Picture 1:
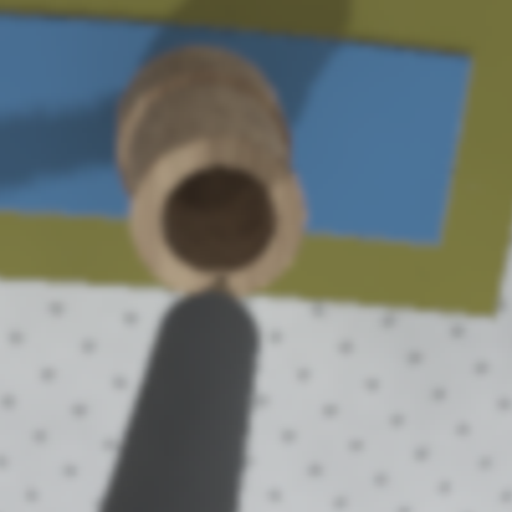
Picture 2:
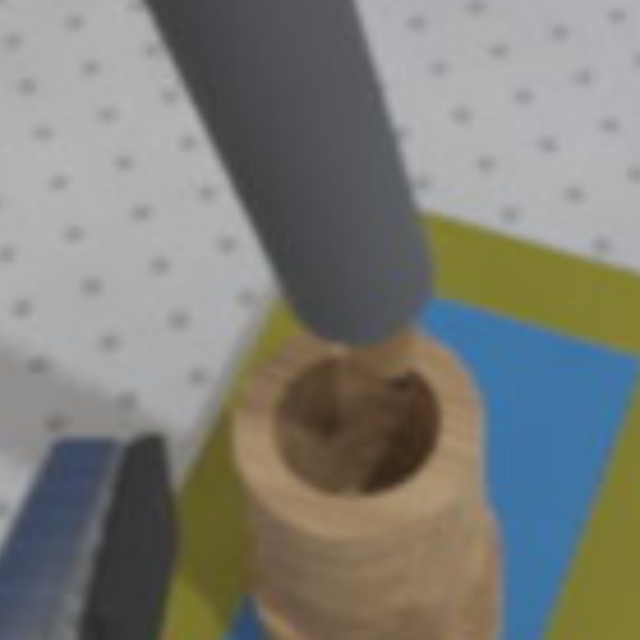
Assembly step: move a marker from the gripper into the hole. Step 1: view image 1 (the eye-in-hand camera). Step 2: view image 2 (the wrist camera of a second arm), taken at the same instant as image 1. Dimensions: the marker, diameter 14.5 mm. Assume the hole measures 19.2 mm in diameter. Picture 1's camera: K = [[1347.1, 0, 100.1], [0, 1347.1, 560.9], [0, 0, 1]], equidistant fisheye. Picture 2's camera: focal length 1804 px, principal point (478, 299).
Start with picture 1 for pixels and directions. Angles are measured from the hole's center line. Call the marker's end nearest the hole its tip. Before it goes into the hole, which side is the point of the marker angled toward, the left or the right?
It's angled toward the right.
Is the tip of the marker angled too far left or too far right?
Too far right
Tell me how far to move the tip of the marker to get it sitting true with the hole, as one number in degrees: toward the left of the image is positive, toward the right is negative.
7°
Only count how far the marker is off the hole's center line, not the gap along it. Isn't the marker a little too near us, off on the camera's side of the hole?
No
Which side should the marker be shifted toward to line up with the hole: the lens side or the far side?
the lens side
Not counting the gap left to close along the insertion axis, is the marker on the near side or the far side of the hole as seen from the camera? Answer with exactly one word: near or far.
far
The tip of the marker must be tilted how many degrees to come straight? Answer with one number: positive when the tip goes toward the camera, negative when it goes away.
+6°
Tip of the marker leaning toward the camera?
No
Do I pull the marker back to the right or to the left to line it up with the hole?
right
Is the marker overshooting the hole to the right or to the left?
left
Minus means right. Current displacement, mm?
1.4 mm
